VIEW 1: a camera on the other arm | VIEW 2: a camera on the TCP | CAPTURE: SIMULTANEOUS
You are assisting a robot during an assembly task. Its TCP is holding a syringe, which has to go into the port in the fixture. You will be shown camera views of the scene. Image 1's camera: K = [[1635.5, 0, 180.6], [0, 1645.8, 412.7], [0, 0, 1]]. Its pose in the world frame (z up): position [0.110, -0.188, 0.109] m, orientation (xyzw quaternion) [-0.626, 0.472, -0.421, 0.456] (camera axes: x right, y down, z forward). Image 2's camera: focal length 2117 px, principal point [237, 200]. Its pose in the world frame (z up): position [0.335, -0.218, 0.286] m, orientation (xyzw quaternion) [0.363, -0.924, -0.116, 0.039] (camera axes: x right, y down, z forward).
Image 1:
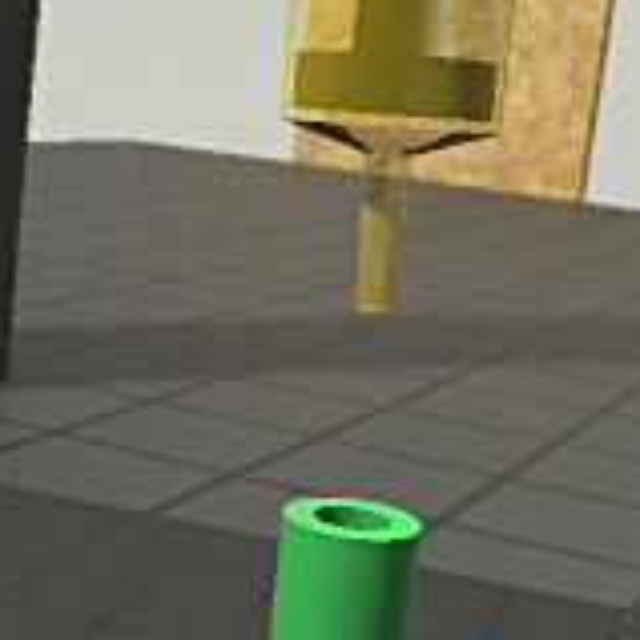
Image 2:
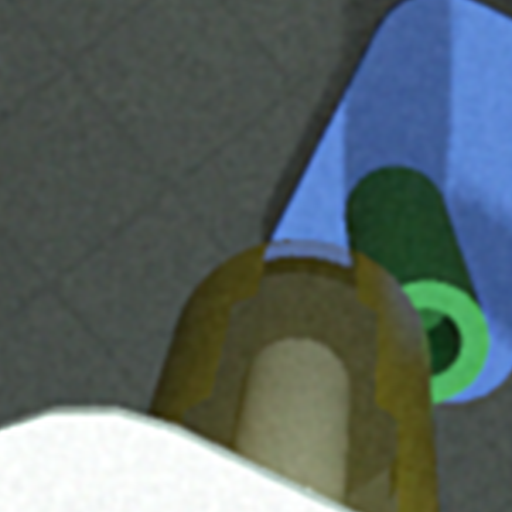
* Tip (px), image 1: [373, 310]
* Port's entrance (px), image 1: [352, 518]
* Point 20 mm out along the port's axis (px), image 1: [376, 326]
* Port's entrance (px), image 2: [425, 342]
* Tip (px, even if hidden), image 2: [307, 302]
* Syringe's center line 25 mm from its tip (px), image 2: [297, 382]
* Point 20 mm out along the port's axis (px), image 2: [440, 403]
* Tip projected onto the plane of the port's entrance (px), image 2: [304, 252]
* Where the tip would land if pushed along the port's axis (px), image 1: [353, 475]

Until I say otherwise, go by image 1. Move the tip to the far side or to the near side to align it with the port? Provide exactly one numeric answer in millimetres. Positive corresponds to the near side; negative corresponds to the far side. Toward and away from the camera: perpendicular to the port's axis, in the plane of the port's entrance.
+17.0

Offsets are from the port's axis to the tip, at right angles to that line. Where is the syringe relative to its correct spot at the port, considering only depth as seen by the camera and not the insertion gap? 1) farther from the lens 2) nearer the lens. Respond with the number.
1

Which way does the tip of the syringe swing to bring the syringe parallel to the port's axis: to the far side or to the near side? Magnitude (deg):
3 deg to the far side

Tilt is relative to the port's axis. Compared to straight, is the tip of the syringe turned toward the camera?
Yes

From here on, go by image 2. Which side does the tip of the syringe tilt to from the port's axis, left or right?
Right

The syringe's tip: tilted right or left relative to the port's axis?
Right

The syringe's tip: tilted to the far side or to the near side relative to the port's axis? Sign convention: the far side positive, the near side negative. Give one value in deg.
+1
